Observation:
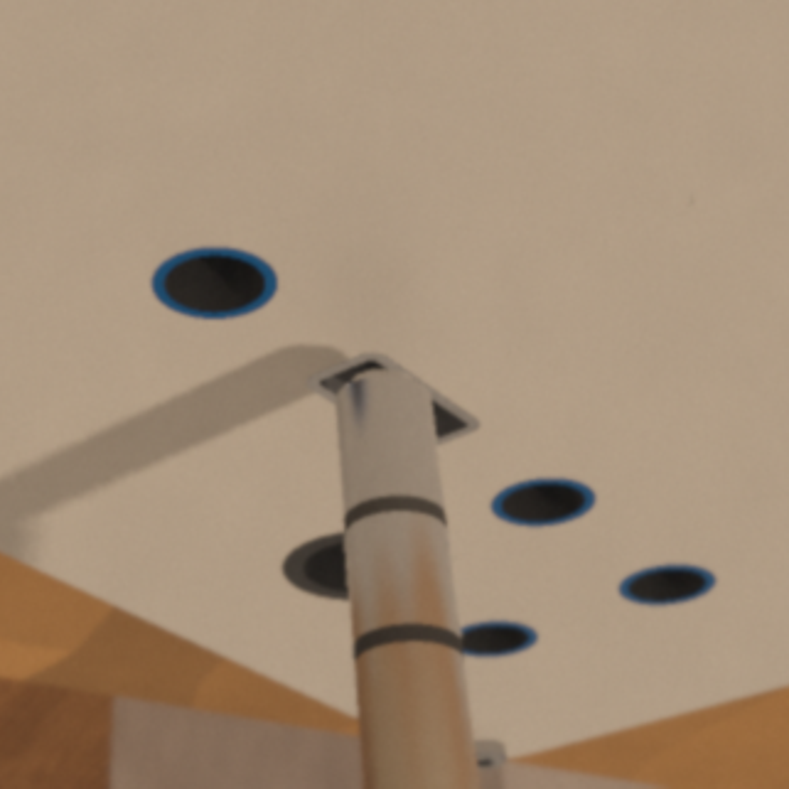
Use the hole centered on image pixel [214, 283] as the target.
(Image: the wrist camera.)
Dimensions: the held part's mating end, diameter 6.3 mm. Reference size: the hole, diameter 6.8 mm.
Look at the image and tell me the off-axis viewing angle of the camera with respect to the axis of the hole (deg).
57°
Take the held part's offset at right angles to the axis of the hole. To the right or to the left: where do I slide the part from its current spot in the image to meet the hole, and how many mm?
To the left, 10.7 mm
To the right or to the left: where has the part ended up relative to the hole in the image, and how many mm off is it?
To the right, 10.7 mm
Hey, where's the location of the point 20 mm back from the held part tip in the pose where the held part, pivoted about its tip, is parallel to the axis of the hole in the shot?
(413, 710)
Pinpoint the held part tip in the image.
(381, 386)
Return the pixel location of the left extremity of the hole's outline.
(163, 285)
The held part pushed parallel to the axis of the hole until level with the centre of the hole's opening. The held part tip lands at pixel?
(376, 335)
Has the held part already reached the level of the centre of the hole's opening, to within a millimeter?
No
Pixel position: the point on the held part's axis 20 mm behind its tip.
(413, 710)
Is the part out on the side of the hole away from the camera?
Yes
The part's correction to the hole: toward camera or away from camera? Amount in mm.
Toward camera, 7.0 mm.
